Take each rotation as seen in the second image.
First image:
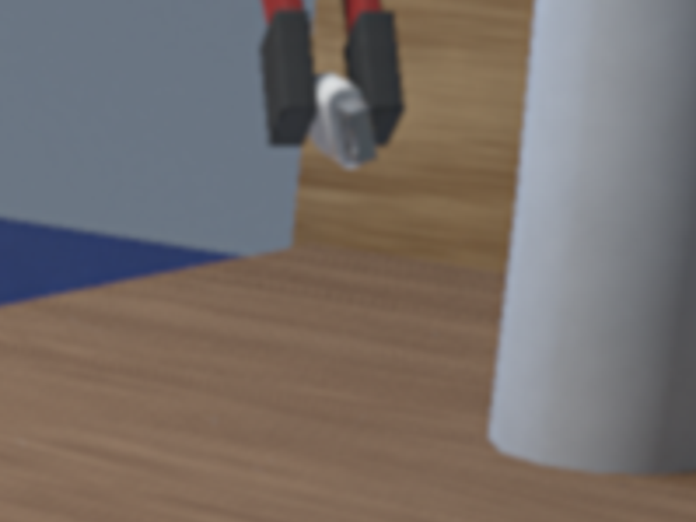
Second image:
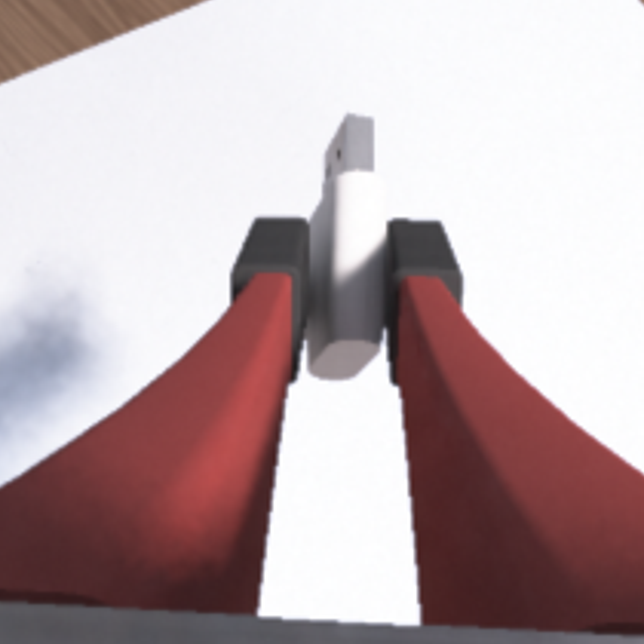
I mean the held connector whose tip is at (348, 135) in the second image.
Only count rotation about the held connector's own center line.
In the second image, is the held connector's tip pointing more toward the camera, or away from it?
away

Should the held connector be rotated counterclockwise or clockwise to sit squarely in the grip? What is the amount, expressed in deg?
counterclockwise, 17.7°
